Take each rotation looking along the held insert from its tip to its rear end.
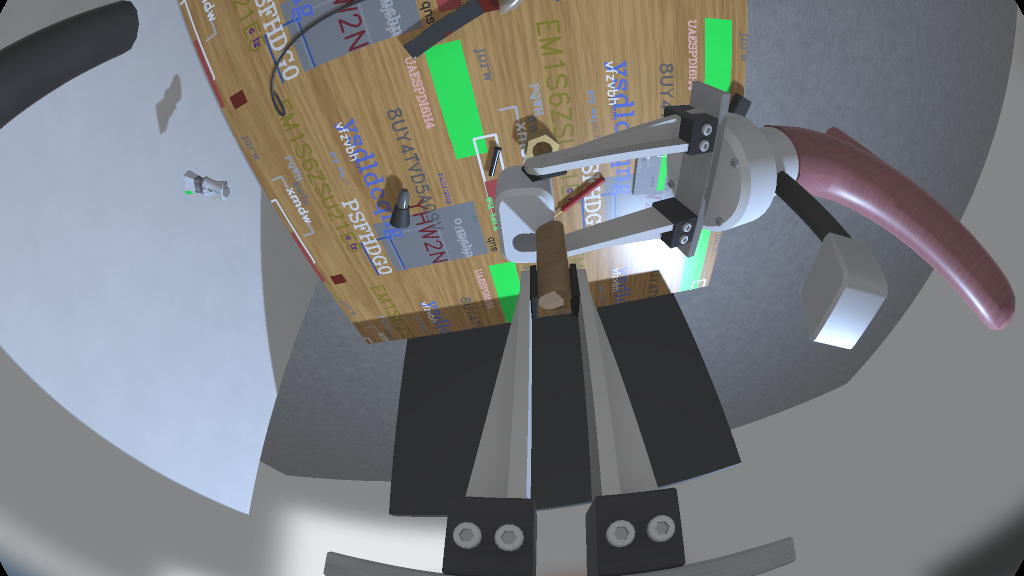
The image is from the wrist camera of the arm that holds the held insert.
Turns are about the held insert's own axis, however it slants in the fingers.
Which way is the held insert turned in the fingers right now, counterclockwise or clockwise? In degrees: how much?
28° clockwise

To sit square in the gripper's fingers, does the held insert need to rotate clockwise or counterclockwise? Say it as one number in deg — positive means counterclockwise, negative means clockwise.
28
